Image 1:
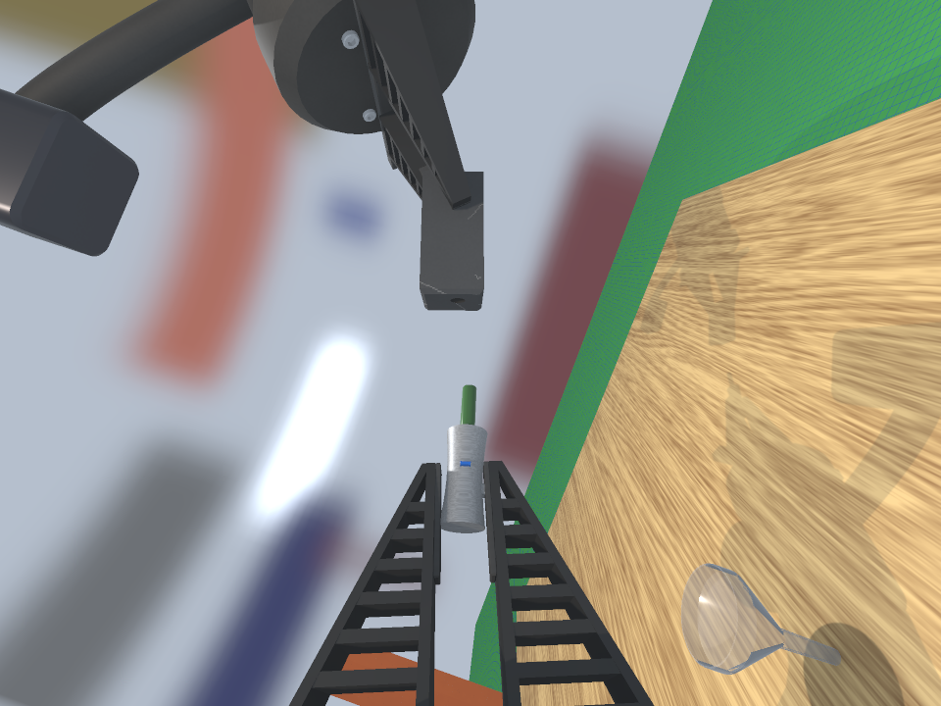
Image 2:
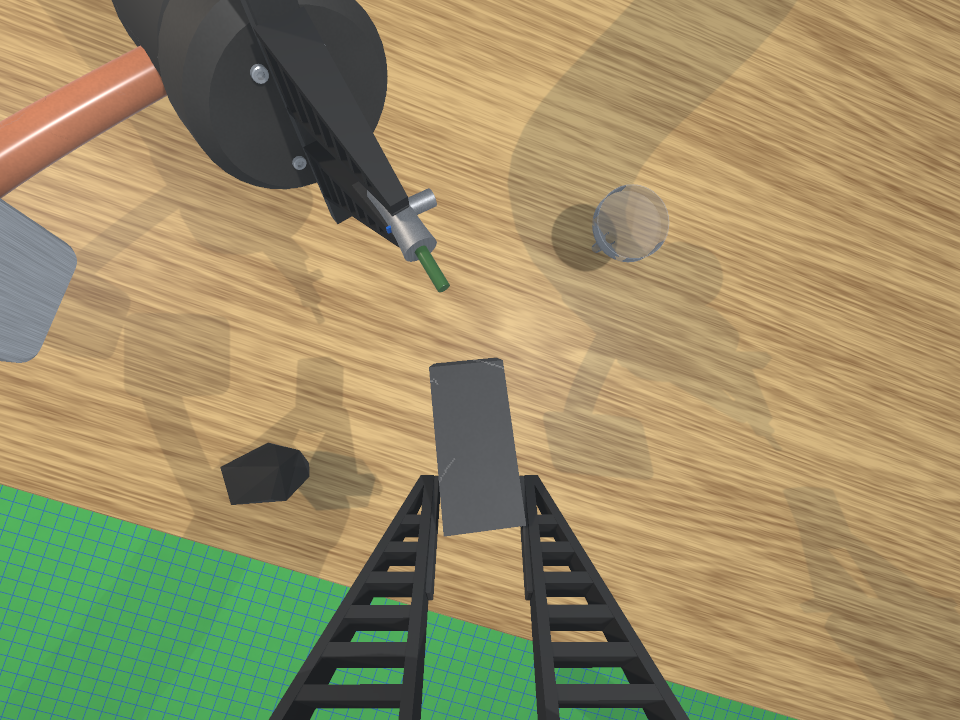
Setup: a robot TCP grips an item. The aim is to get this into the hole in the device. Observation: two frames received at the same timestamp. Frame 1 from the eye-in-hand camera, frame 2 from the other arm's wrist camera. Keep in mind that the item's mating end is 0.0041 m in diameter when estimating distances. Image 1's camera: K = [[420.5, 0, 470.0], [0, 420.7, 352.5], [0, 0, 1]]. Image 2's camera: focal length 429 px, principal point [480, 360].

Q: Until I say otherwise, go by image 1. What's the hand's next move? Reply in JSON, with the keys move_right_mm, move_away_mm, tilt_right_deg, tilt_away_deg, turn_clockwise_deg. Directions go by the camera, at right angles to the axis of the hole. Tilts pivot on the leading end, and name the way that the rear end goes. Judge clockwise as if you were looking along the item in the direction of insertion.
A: {"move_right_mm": -3.7, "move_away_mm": 0.9, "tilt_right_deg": 3, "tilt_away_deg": 24, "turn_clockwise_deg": 0}
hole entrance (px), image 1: [457, 300]
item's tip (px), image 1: [469, 388]
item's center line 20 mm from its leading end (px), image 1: [466, 453]
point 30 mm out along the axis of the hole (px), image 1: [456, 398]
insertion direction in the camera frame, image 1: [0.00, -0.98, 0.21]
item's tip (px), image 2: [444, 288]
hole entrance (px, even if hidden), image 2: [456, 372]
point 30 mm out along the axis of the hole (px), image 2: [445, 273]
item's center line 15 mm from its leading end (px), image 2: [419, 248]
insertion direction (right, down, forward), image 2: [0.12, 0.95, -0.29]
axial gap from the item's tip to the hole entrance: 27.1 mm
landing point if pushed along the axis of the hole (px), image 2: [453, 376]
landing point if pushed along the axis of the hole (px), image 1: [469, 299]
